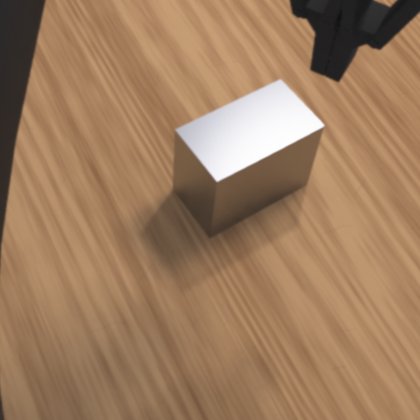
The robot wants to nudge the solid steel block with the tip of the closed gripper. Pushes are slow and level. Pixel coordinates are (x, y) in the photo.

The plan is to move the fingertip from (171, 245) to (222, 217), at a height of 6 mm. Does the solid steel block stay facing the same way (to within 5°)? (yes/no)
no
